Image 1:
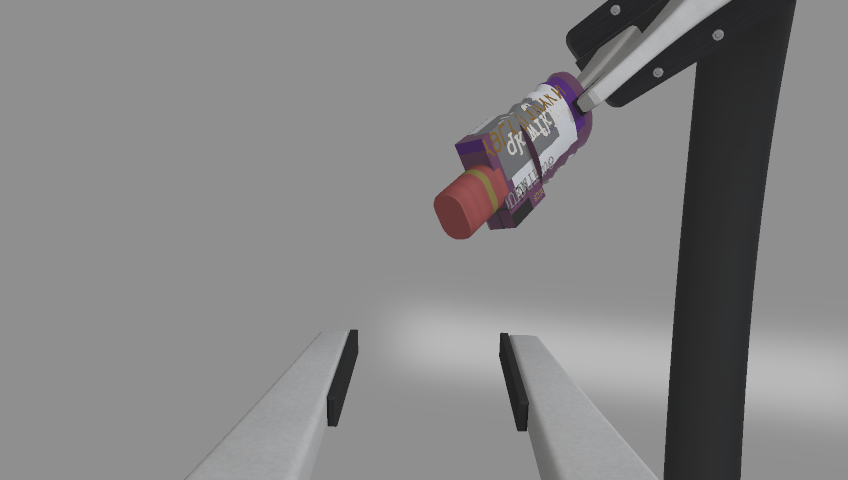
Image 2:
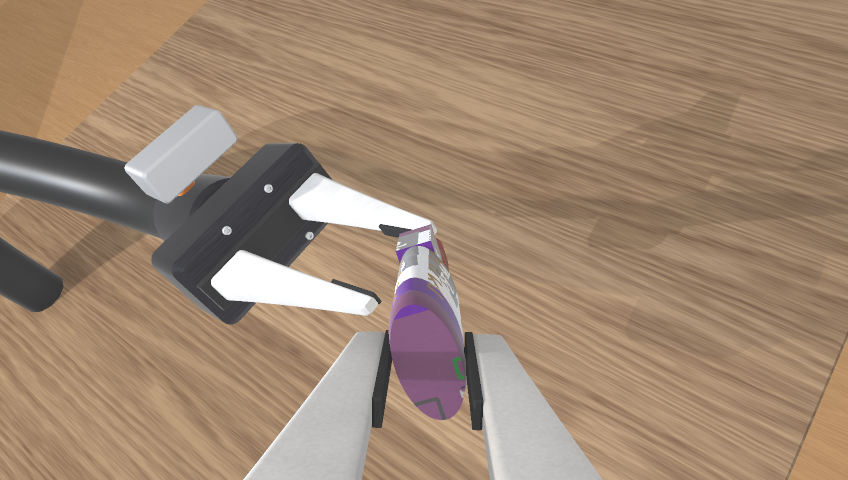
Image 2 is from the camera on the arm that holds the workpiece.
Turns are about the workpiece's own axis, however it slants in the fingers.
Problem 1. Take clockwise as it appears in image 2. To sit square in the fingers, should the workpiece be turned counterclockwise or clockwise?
clockwise
